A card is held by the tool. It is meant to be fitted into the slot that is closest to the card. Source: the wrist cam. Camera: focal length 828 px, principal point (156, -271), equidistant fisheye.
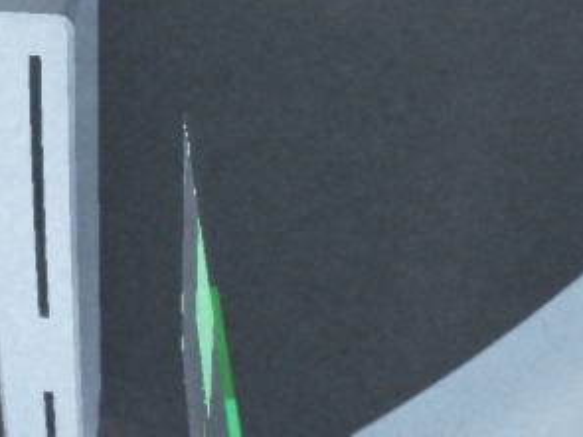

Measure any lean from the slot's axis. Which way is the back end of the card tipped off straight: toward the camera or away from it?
The back end is tipped away from the camera.

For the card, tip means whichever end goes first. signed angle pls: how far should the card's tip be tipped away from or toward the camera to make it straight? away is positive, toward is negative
+3°

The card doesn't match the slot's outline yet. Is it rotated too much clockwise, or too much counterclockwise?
It's rotated too much counterclockwise.

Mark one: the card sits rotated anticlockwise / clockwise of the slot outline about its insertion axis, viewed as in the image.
anticlockwise

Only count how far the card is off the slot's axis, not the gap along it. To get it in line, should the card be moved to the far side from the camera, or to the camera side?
To the camera side, 5 mm.

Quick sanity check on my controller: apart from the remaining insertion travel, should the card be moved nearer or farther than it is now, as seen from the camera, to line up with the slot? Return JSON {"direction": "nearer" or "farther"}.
{"direction": "nearer"}

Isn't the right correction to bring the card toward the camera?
Yes

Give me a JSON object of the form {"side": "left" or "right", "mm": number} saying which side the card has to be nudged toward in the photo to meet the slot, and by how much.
{"side": "left", "mm": 25}

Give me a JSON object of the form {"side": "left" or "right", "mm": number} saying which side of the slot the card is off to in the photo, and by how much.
{"side": "right", "mm": 25}

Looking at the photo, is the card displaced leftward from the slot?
No

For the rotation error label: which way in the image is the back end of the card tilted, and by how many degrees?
Right, 2°

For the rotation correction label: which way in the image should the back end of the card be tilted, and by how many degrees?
Left, 2°
